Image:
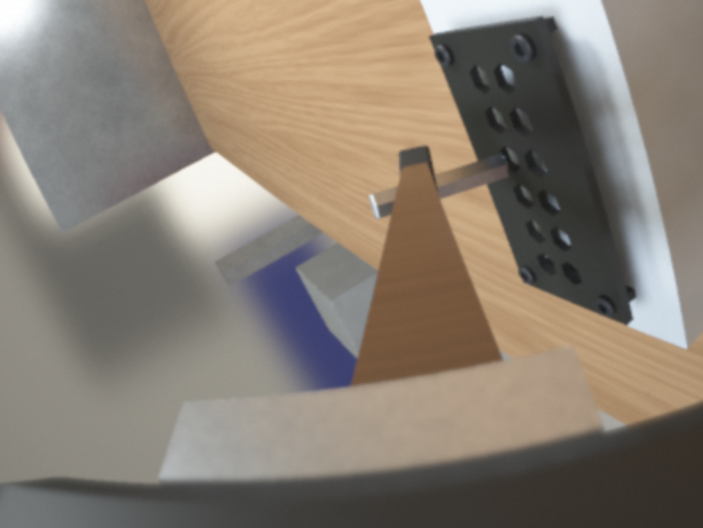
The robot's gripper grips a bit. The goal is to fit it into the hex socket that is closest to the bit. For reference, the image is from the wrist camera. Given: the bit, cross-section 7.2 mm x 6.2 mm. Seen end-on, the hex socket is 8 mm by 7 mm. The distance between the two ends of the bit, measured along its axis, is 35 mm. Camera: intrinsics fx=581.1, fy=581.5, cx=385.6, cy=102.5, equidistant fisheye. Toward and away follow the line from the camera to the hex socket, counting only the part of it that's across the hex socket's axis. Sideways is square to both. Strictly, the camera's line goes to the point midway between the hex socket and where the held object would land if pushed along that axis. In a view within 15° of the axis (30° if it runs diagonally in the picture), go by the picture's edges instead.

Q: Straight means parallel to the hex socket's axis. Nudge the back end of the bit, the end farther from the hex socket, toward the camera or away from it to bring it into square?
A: Toward the camera

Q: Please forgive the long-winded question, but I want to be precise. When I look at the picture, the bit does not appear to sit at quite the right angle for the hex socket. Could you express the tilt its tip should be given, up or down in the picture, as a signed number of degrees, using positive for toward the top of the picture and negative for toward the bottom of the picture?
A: +14°

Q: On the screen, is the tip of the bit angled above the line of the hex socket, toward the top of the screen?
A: No

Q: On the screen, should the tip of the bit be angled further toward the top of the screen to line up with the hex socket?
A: Yes

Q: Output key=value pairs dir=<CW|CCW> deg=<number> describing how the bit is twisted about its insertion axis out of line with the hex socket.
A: dir=CW deg=11

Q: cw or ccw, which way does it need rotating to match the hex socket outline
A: ccw
